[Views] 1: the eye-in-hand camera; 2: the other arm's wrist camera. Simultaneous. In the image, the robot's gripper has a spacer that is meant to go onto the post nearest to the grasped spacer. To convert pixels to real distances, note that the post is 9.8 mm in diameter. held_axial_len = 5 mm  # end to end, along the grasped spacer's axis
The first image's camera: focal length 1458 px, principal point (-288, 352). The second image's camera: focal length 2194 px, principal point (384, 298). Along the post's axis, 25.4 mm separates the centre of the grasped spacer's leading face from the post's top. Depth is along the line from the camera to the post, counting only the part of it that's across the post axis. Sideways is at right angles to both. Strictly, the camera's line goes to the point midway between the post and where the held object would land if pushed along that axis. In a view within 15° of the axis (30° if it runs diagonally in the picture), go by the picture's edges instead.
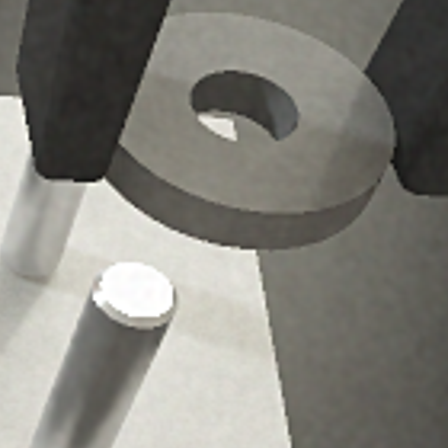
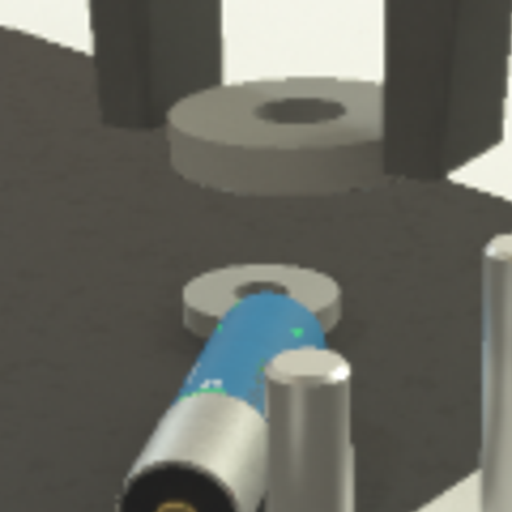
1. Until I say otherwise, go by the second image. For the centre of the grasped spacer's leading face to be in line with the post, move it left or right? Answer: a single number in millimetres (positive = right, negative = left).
0.4
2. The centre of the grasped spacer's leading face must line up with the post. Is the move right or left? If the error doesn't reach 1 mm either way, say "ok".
ok
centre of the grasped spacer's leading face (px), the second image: (301, 157)
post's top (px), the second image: (307, 362)
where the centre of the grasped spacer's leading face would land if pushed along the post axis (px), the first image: (153, 310)
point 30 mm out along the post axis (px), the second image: (304, 108)
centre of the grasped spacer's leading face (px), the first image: (227, 146)
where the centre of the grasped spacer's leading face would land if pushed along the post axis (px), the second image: (303, 373)
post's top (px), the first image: (137, 289)
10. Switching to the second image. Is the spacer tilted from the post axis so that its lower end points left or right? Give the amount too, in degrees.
right, 1 deg
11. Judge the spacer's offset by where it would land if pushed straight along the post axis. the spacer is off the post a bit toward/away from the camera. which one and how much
toward, 3.3 mm
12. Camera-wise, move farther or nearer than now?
Farther
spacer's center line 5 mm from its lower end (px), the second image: (299, 113)
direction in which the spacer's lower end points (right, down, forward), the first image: [-0.03, 0.62, 0.79]
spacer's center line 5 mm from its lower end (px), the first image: (243, 108)
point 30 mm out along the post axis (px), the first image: (223, 89)
